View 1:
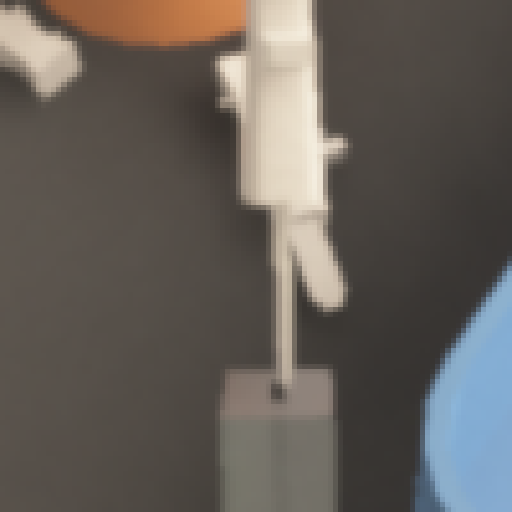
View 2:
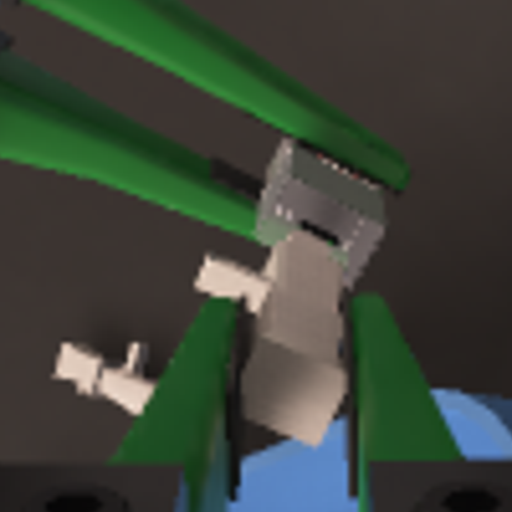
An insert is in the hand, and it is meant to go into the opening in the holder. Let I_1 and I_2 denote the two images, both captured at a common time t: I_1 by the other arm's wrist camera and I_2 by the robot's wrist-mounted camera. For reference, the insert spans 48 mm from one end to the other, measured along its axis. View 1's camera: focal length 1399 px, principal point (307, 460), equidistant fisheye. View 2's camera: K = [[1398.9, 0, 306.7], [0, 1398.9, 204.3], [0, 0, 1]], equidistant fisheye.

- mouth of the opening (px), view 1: (278, 392)
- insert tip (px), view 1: (285, 384)
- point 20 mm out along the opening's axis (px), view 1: (272, 144)
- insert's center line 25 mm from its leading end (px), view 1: (278, 69)
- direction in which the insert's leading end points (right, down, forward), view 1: [0.02, 0.93, 0.36]
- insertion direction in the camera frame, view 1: [0.02, 0.94, 0.34]
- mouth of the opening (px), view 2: (320, 233)
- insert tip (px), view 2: (310, 236)
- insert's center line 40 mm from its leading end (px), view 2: (293, 358)
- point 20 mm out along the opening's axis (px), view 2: (318, 288)
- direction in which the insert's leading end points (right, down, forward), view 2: [0.04, -0.25, 0.97]
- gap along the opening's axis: 1 mm
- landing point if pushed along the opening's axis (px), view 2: (310, 233)
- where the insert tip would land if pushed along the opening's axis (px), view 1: (285, 395)
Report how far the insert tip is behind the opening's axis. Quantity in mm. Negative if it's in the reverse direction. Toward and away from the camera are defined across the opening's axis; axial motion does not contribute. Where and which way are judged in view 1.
-1
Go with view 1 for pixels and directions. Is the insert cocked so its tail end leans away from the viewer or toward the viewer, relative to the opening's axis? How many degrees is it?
toward, 2 degrees
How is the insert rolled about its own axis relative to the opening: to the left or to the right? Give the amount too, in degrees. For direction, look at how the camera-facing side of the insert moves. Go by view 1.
Can't tell exactly from this view: probably between 16 degrees left and 12 degrees right. I'd look again from closer, or from another side.
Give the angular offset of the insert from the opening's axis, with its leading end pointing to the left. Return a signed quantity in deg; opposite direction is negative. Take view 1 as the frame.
0
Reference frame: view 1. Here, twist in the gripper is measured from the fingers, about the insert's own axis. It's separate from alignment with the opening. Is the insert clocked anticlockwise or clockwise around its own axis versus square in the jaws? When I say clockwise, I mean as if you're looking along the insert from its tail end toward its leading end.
clockwise
